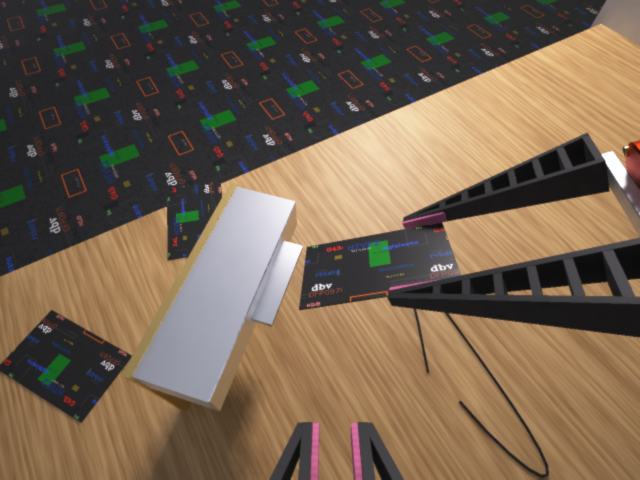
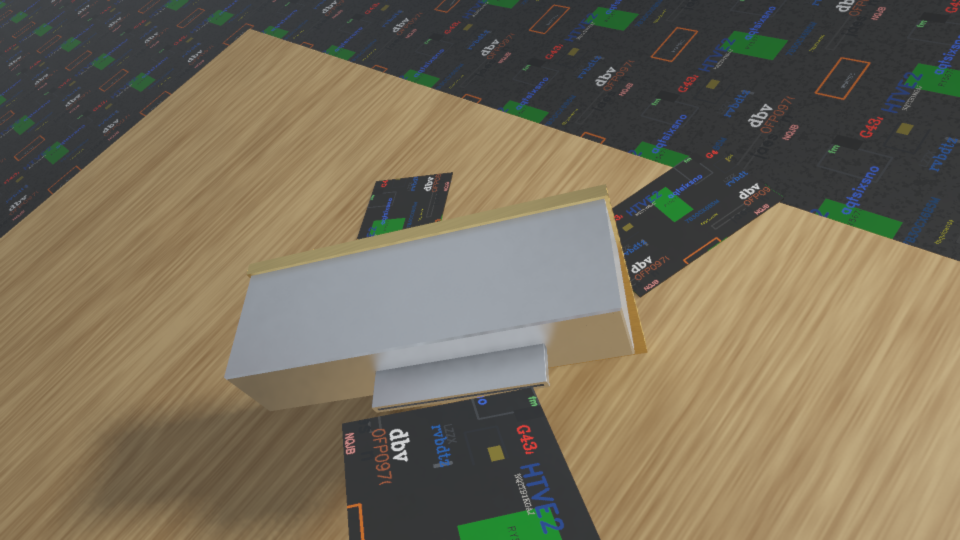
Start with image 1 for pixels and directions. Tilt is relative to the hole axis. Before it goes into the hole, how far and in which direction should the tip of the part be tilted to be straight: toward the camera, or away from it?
7° toward the camera

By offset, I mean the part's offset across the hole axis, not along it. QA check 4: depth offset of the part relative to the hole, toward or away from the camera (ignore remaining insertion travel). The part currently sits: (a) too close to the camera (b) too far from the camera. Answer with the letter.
a

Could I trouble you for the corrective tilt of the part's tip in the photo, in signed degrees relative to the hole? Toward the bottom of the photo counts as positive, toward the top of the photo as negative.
-24°

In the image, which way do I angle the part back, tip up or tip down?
Tip up

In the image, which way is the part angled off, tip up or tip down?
Tip down

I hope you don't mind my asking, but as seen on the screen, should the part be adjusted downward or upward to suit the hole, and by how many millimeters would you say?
Downward, 7.5 mm

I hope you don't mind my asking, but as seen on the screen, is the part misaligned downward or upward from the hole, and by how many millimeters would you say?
Upward, 7.5 mm
